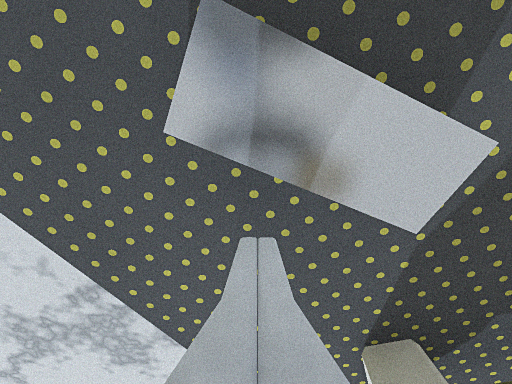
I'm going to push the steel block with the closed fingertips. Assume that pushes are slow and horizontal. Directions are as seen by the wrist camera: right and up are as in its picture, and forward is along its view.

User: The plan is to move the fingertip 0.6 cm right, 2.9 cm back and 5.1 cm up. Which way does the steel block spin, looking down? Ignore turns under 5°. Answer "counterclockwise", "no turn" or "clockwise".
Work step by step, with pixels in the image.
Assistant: The push goes from (257, 242) to (280, 63).
In the image, it goes mostly up.
The center of mass is at (322, 124). Projected to the push's height, it's at (326, 129).
The push's line passes left of the center of mass.
Pushing up, left of the center of mass, turns it clockwise.
Answer: clockwise

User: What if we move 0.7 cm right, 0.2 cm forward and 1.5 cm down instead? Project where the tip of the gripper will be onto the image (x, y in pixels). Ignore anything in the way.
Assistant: (277, 283)

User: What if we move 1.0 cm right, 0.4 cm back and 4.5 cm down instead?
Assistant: (285, 375)

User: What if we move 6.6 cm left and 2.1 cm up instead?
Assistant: (72, 182)

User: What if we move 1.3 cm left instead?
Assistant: (222, 242)
